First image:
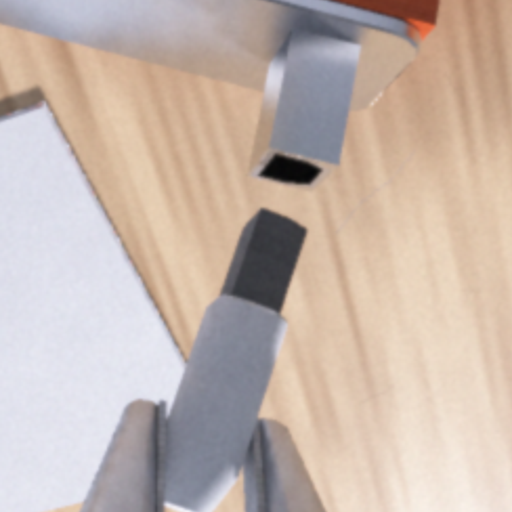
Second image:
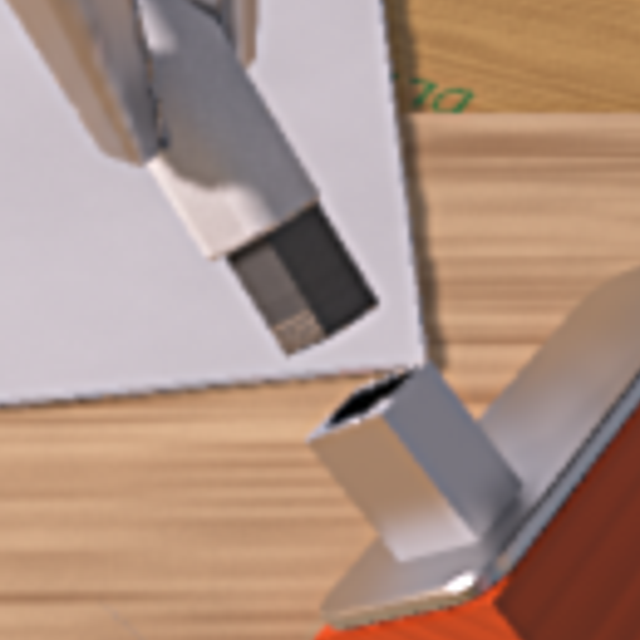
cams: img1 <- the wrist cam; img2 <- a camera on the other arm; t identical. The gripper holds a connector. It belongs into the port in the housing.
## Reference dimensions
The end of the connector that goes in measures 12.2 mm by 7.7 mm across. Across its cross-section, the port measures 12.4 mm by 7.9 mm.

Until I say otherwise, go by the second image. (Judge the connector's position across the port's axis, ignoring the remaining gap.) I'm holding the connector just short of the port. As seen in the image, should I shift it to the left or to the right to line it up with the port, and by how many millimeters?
To the left, 1 mm

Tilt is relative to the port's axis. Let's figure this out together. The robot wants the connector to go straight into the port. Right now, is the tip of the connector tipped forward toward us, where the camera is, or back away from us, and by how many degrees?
Forward toward us, 4.5 degrees.

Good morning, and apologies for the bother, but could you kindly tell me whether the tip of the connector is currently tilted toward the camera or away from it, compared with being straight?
Toward

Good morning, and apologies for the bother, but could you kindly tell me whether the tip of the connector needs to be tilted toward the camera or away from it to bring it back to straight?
Away

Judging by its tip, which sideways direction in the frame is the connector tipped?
Left
